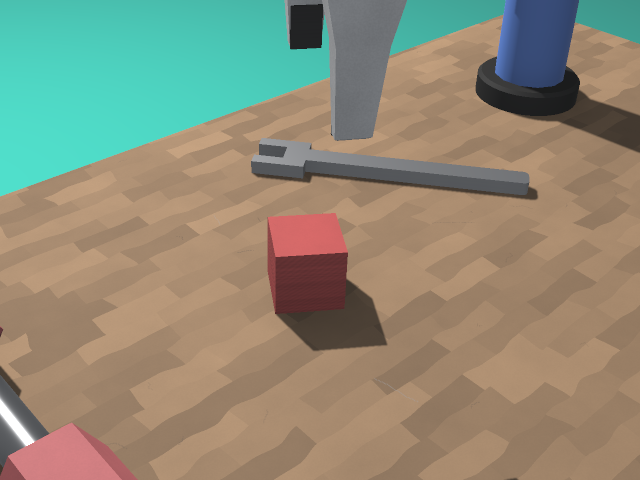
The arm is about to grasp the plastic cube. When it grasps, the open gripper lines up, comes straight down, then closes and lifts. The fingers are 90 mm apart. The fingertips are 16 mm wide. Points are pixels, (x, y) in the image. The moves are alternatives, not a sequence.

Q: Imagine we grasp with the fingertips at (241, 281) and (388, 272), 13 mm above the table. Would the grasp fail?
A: No.

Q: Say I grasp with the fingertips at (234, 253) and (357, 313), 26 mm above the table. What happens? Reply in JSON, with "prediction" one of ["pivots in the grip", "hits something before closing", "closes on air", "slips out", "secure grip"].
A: {"prediction": "slips out"}

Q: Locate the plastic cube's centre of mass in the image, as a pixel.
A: (305, 262)
